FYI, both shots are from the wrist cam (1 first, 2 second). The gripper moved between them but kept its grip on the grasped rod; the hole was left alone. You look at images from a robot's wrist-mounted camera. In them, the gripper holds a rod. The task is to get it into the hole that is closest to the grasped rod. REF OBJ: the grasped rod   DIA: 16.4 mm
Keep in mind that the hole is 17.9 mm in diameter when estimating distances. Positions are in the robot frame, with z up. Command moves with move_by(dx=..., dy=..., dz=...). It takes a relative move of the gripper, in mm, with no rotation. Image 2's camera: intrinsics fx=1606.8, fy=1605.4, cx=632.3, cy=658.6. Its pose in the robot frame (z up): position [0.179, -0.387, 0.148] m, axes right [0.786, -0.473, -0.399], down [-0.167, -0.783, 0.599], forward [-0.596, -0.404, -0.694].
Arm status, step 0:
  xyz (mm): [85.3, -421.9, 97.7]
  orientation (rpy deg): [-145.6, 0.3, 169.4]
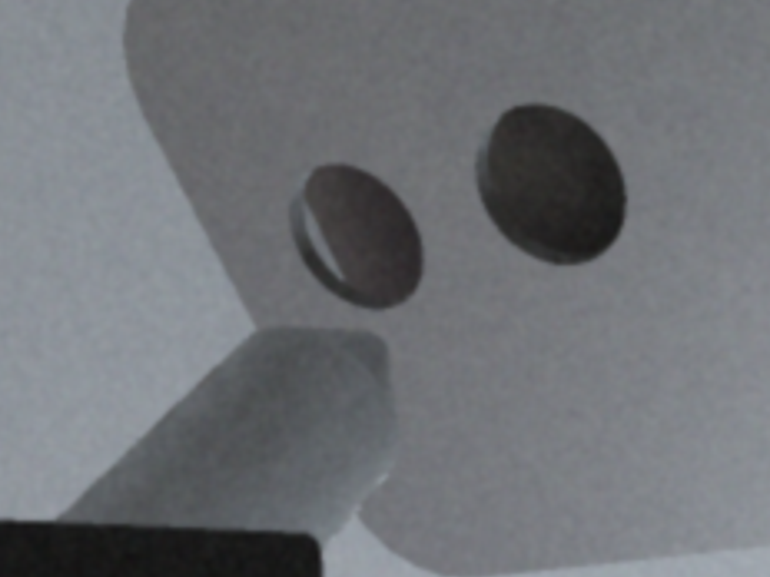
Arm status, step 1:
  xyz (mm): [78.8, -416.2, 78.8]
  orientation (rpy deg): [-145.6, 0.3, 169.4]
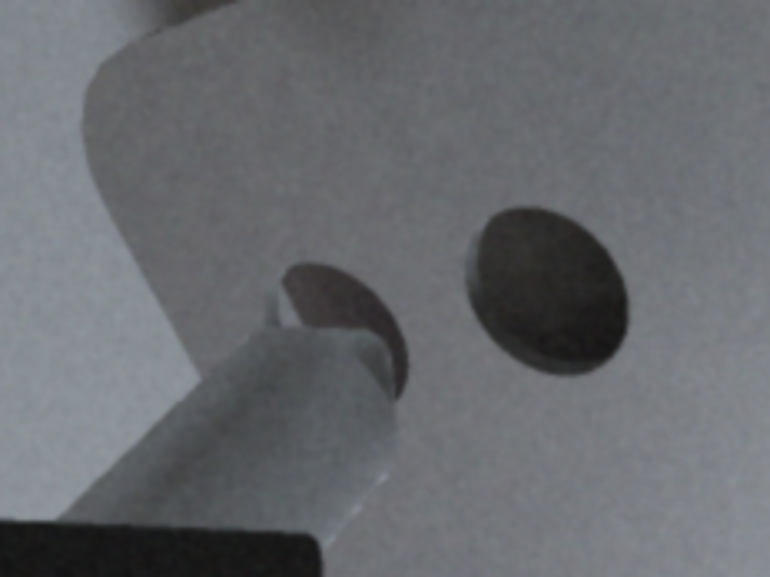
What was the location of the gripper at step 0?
[85.3, -421.9, 97.7]
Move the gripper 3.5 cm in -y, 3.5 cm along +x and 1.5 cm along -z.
move_by(dx=35.0, dy=-35.0, dz=-15.0)
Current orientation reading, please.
[-145.6, 0.3, 169.4]
